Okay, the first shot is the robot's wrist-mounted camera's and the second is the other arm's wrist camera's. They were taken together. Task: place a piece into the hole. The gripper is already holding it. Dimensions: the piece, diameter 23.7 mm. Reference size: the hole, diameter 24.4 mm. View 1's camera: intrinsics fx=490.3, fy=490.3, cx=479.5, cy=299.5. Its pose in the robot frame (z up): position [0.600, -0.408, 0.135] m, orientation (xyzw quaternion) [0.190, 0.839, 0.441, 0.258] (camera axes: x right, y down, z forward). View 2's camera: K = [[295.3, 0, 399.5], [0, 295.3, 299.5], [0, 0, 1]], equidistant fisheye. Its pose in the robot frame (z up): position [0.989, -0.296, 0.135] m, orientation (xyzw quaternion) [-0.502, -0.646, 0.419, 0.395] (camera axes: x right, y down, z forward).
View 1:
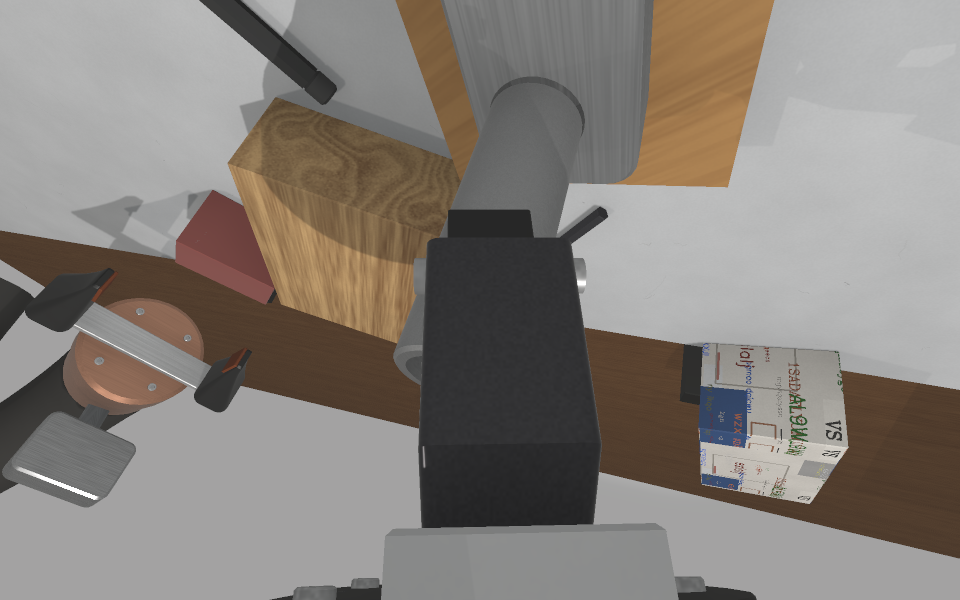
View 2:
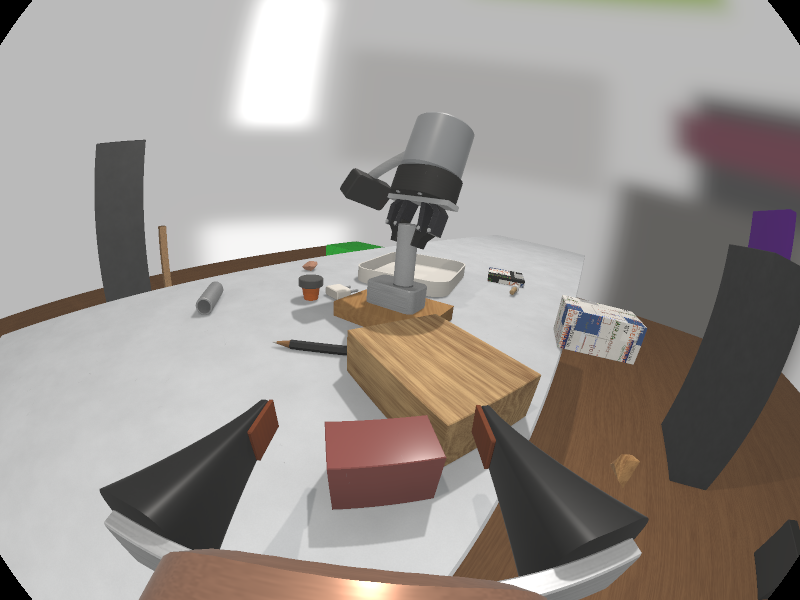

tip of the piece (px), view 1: (534, 125)
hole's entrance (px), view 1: (536, 120)
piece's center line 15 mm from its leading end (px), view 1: (521, 167)
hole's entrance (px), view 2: (403, 284)
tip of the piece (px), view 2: (403, 283)
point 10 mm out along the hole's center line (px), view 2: (403, 276)
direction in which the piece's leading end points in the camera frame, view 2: [-0.09, 0.94, 0.34]
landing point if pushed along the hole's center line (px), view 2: (403, 284)
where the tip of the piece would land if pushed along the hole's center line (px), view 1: (536, 120)

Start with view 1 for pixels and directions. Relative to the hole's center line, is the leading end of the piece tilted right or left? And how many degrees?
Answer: 0°
